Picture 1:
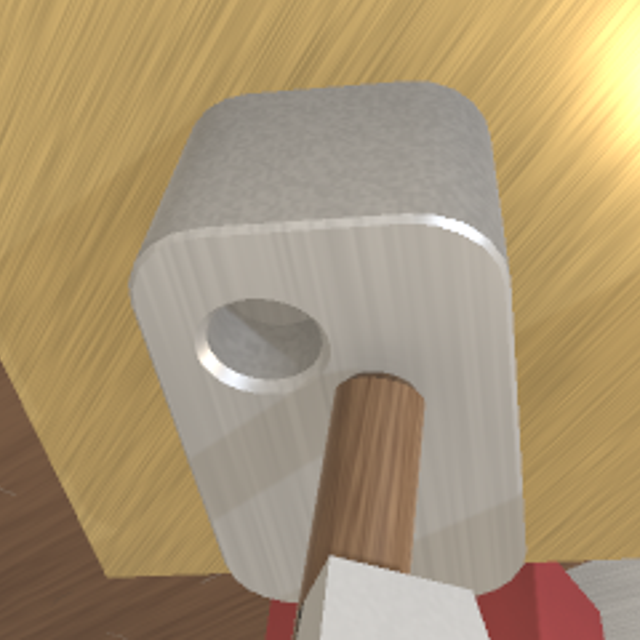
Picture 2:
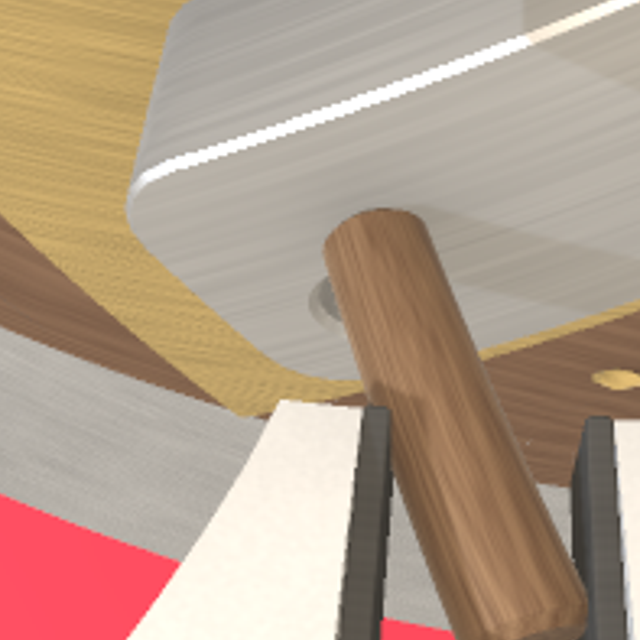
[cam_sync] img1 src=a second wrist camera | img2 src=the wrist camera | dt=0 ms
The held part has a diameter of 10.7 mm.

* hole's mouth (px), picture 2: (382, 306)
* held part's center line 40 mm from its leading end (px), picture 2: (511, 593)
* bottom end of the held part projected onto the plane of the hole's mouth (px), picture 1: (381, 379)
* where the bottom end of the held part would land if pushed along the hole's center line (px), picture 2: (372, 225)
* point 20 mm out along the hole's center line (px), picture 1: (226, 522)

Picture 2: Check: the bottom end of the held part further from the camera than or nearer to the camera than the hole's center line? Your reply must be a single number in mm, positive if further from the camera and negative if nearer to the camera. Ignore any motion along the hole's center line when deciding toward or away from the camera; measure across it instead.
-15

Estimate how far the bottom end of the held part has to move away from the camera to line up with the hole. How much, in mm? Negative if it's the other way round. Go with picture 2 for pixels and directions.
15
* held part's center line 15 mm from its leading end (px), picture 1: (362, 531)

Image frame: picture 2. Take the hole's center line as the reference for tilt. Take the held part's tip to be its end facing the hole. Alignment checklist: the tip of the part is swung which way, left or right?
left
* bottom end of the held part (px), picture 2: (372, 234)
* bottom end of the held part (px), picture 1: (381, 387)
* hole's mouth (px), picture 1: (262, 348)
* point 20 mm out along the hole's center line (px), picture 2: (384, 464)

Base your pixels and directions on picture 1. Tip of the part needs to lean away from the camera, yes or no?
Yes

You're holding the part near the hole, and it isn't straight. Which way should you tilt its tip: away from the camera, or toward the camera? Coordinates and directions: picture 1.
away

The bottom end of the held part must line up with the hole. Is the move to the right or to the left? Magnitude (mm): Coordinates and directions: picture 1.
left, 14 mm
